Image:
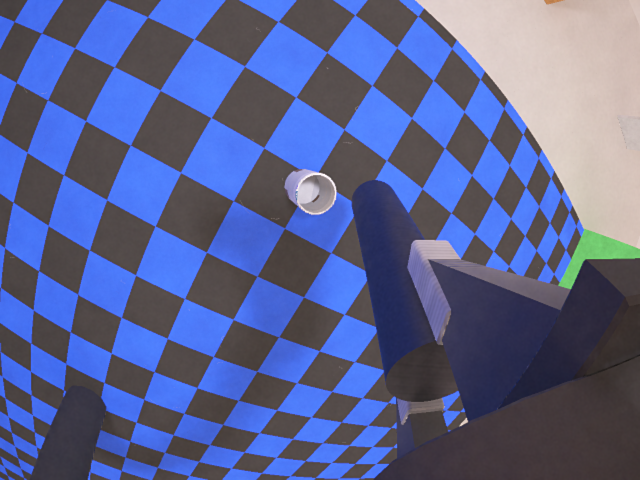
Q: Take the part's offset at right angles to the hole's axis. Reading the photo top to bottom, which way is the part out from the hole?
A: Toward the top

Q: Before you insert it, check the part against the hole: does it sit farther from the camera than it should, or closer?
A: Farther

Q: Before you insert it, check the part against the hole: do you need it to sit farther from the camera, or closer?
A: Closer

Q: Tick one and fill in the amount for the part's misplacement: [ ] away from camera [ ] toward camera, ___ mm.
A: Away from camera, 18.6 mm

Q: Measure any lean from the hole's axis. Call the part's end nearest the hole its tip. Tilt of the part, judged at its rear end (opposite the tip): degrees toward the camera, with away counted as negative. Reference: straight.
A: 11°

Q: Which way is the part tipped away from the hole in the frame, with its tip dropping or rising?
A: rising
